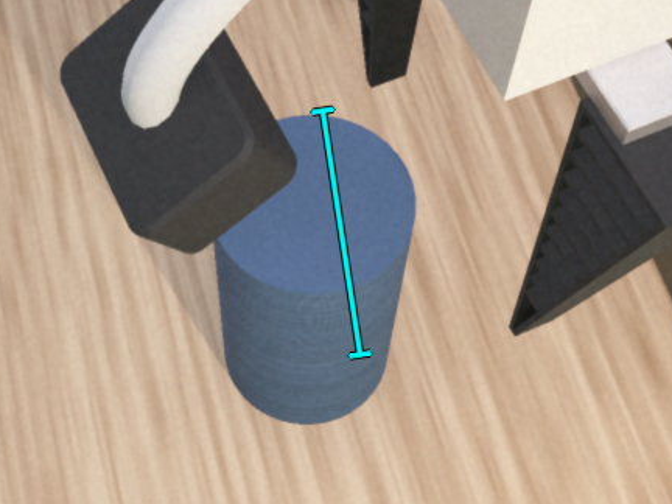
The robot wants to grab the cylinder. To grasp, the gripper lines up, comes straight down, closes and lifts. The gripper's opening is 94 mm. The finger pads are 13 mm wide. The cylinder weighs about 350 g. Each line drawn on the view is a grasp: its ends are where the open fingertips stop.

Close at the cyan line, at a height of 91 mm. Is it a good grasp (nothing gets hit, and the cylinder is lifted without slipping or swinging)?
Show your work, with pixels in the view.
Open fingertips: (322, 110) and (360, 354)
Way in: clear.
The fingers overlap it by 25 mm from their tips.
Width at the pads: 65 mm
Once gripped, the pads press on it about 10° from head-on.
Weight: about 350 g
Center of mass: (309, 282), 10 mm horizontally from the middle of where it's gripped
The pads can hold that.
Answer: Yes.
